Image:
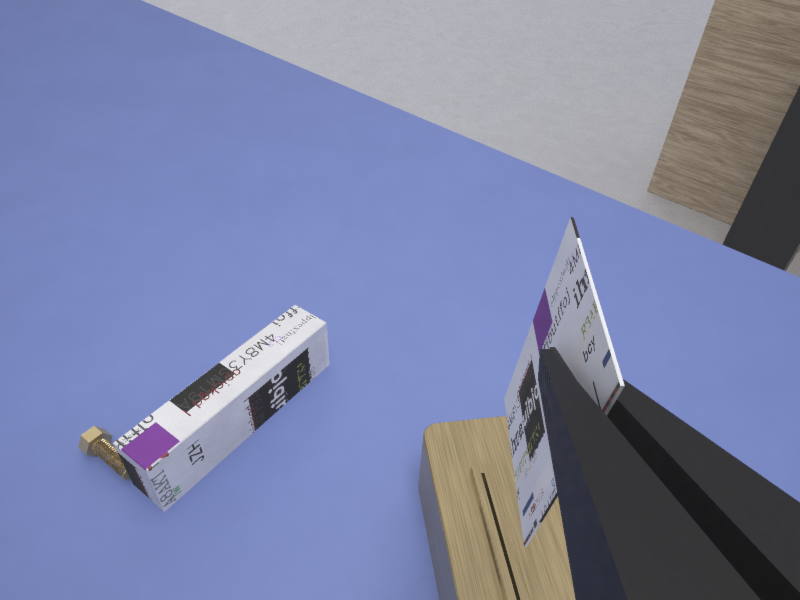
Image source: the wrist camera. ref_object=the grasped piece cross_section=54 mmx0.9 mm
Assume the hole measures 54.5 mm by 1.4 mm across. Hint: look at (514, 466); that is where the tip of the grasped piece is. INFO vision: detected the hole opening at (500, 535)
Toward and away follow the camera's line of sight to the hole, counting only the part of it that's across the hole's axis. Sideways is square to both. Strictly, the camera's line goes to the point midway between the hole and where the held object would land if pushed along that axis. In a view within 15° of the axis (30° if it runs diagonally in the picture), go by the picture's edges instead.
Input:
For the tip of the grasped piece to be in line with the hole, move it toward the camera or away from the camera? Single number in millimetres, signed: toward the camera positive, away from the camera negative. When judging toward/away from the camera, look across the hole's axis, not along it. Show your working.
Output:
Leading end at (514, 466), hole at (500, 535)
Gap along the axis ≈ 41.8 mm
Pushed straight in, it lands at (497, 527)
Its miss has a component of 7.0 px away from the camera
Scale that way ≈ 2.4 px/mm
Offset = 7.0 / 2.4 = 2.9 mm
Final answer: 2.9
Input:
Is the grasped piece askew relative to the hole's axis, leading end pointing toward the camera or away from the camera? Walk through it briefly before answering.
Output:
Leading end at (514, 466)
50 mm back along its center line: (553, 379)
If it were straight, that would be at (542, 367)
The difference has a component of 8.0 px toward the camera
At about 2.59 px/mm, that's 8.0 / 2.59 = 3.1 mm
Its back end leans asin(3.1 / 50) = 4° that way, so its leading end points away from the camera
Final answer: away
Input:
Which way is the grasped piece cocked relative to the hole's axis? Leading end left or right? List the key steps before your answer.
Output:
Leading end at (514, 466)
50 mm back along its center line: (553, 379)
If it were straight, that would be at (542, 367)
The difference has a component of 13.7 px right
At about 3.7 px/mm, that's 13.7 / 3.7 = 3.7 mm
Its back end leans asin(3.7 / 50) = 4° that way, so its leading end points left
Final answer: left
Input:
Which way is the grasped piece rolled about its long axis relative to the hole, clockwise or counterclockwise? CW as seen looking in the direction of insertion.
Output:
clockwise
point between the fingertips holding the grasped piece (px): (557, 361)
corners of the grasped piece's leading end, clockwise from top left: (504, 402), (506, 402), (526, 542), (523, 542)
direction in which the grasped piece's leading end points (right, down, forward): [-0.08, 0.68, 0.73]
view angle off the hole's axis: 29 degrees
